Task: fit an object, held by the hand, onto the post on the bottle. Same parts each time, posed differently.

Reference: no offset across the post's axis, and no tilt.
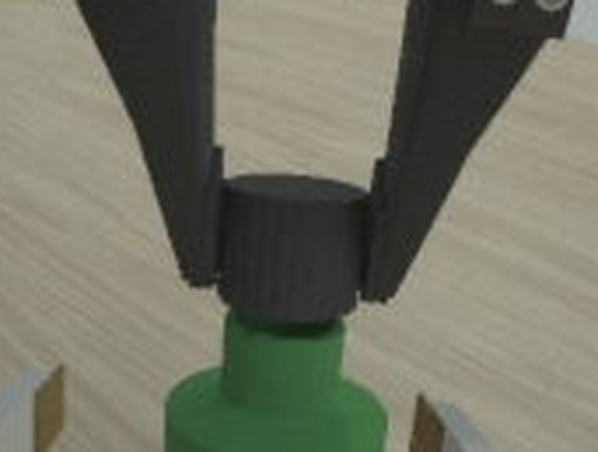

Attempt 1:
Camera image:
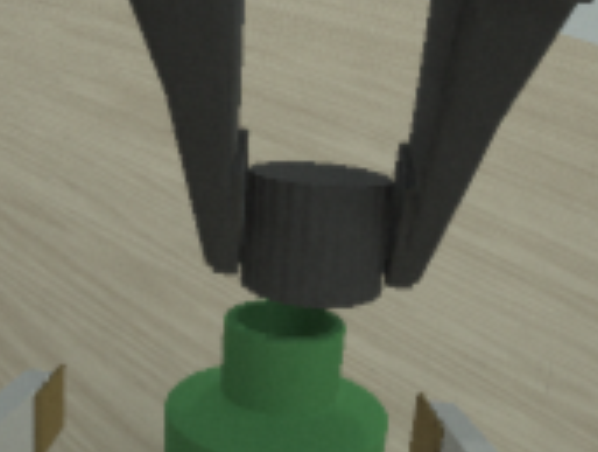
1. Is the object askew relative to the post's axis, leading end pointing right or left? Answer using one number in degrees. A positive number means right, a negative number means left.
1

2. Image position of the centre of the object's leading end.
(311, 285)

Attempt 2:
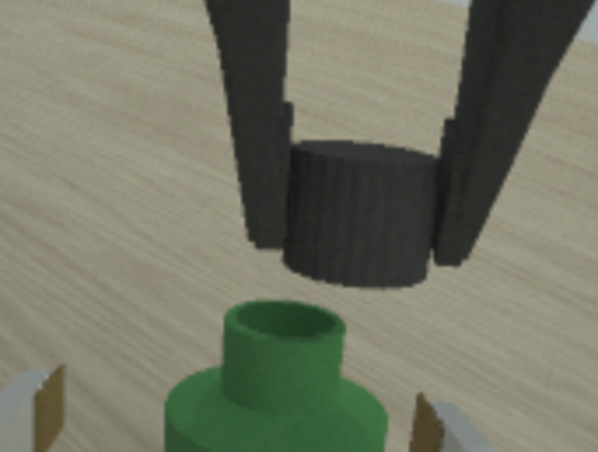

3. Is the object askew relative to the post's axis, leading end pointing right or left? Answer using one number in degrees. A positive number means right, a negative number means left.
0

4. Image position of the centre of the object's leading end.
(354, 266)

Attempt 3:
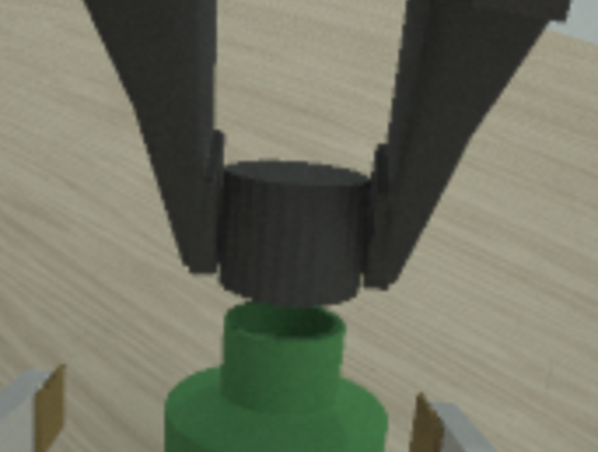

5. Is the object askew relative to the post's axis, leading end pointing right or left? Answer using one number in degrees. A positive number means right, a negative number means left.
0

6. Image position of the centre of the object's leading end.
(288, 283)

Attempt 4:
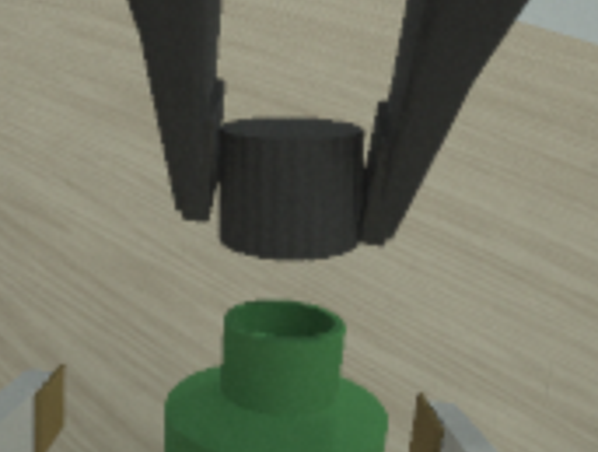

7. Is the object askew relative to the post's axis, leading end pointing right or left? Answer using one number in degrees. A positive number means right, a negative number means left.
3

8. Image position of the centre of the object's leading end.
(289, 238)
